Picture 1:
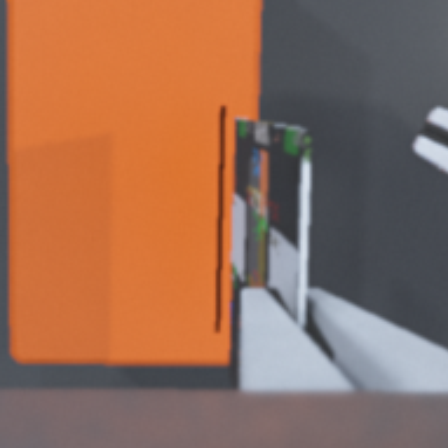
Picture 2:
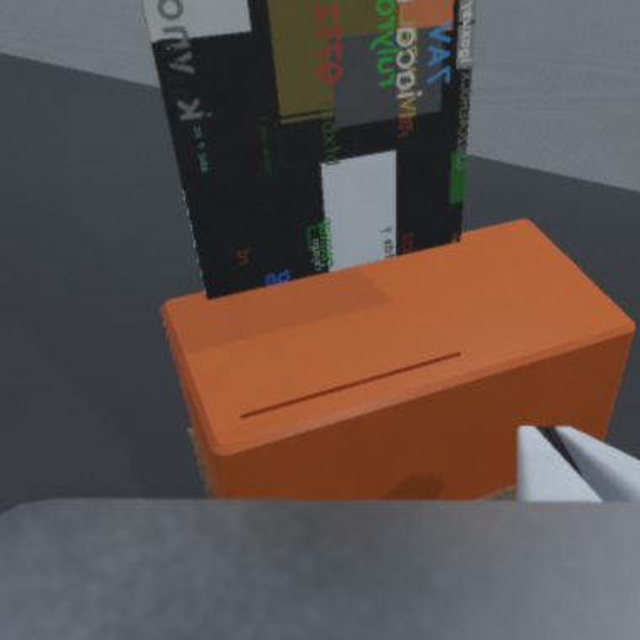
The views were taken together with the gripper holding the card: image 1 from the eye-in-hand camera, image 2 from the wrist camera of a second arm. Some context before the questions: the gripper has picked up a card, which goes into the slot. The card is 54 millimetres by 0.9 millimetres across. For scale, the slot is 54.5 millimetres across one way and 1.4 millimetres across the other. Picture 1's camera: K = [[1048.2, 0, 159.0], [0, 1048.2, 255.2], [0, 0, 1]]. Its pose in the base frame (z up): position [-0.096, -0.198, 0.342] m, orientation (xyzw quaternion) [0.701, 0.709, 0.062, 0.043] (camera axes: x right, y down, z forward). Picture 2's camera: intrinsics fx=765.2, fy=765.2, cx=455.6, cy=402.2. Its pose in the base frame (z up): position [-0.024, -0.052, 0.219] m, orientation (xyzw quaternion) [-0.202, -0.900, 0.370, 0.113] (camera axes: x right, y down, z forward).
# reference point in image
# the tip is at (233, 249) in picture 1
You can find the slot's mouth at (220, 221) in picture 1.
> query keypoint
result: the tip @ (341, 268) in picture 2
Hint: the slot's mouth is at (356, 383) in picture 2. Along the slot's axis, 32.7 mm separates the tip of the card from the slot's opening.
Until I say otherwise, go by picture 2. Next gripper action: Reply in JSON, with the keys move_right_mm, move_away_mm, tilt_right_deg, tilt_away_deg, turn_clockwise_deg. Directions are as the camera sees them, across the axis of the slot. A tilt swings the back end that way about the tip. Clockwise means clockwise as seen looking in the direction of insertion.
{"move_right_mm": 1.9, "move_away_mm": 0.7, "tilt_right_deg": 0, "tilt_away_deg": 0, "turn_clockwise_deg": 0}
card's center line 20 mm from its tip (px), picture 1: (244, 264)
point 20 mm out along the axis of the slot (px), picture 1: (228, 231)
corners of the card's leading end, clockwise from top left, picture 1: (234, 124), (238, 124), (232, 369), (228, 369)
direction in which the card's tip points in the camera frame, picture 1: [-0.03, -0.15, 0.99]
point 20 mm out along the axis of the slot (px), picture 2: (353, 315)
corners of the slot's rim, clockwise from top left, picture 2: (244, 413), (455, 352), (458, 356), (246, 417)
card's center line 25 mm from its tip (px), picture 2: (333, 152)
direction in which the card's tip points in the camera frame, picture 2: [-0.05, 0.71, 0.70]
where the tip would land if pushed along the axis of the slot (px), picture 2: (348, 386)
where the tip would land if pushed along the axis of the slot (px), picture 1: (220, 229)
